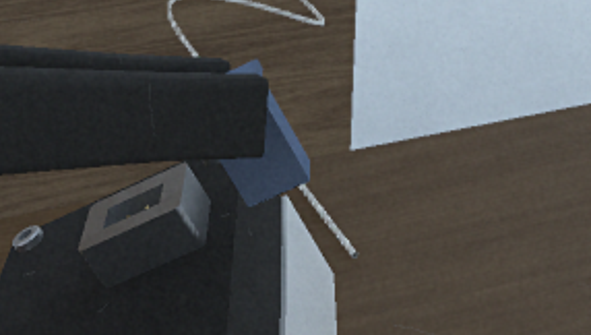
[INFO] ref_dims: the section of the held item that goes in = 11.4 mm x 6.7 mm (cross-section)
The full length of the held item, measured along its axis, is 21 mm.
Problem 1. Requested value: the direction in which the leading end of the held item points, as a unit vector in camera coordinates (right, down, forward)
[0.46, 0.77, 0.44]

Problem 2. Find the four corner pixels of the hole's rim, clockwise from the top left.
(108,208), (163,183), (159,203), (102,229)

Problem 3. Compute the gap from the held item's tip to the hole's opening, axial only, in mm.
0

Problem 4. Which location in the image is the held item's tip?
(280,185)

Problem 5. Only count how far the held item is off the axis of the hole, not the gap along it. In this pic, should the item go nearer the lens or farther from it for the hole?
Farther

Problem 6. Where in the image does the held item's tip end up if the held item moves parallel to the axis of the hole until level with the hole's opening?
(280,185)

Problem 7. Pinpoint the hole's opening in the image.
(133,205)

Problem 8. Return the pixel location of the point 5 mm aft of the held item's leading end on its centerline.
(266,161)

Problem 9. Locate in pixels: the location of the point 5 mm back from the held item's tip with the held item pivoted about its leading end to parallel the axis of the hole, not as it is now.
(266,161)

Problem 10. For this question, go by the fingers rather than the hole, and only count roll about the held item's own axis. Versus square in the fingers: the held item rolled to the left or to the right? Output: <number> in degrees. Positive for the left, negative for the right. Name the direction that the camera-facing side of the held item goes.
27.1

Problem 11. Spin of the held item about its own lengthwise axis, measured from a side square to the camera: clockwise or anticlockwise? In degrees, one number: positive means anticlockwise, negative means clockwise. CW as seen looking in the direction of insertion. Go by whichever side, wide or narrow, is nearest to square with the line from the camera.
-16.0

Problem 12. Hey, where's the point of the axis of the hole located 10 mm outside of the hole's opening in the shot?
(105,163)
